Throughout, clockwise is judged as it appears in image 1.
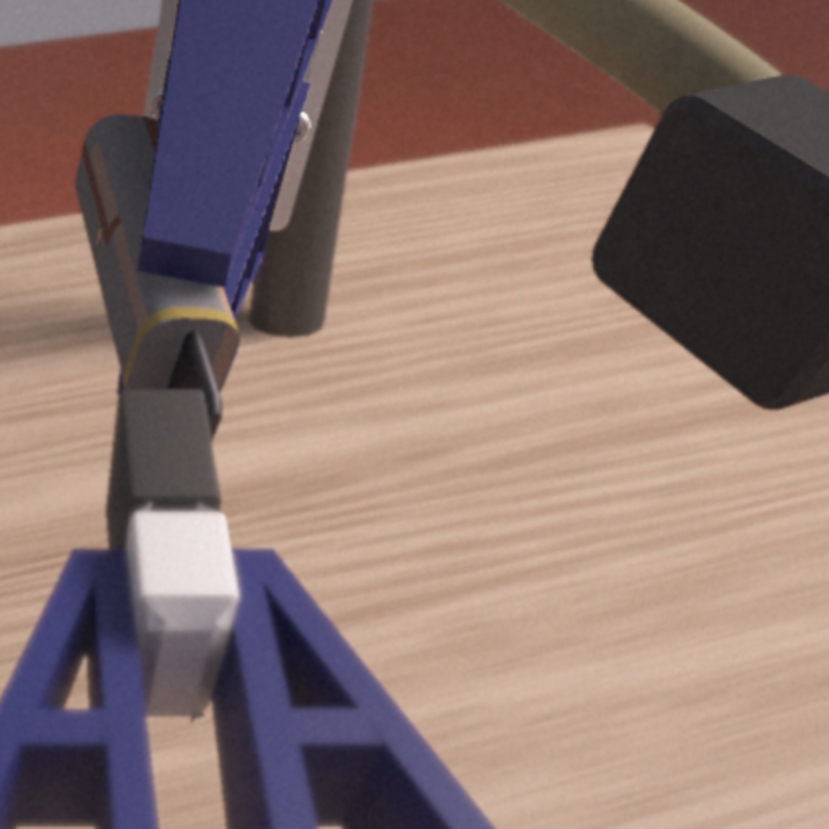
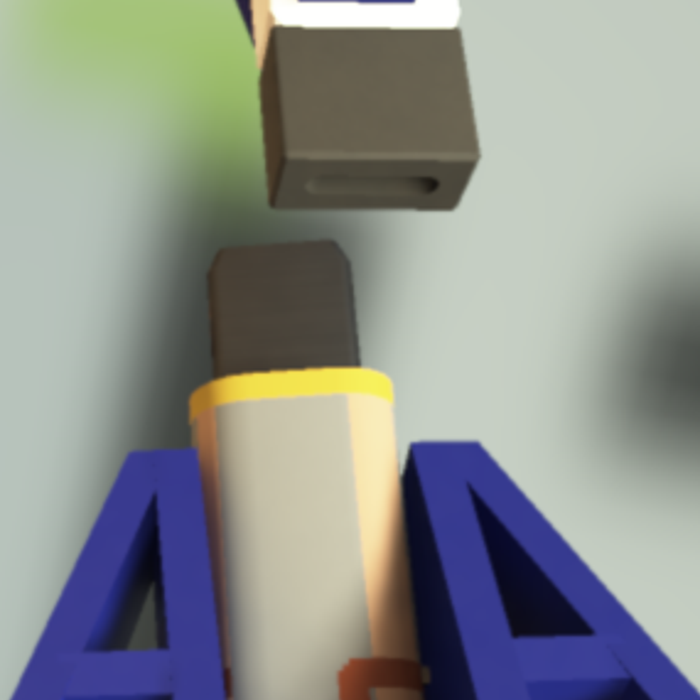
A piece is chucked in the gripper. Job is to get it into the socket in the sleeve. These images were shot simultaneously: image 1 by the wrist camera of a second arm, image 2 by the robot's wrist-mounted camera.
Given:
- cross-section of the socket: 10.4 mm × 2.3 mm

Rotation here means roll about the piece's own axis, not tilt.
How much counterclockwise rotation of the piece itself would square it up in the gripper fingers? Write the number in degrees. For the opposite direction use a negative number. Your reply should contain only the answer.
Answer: 6
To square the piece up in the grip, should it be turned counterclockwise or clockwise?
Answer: Counterclockwise
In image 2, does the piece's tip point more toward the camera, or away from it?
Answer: Away
